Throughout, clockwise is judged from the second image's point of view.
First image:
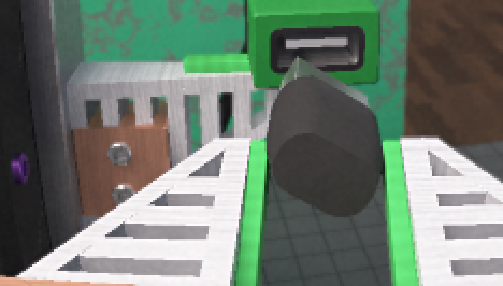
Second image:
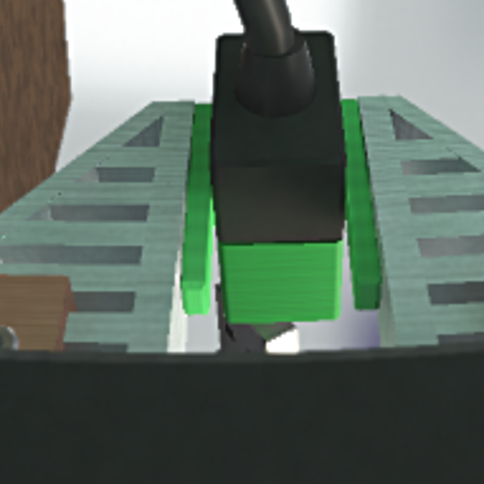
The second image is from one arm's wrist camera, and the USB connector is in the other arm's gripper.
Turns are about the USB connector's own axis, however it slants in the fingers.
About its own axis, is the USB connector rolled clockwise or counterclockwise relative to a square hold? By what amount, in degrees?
31° counterclockwise
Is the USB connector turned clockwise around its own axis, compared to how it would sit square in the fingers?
no
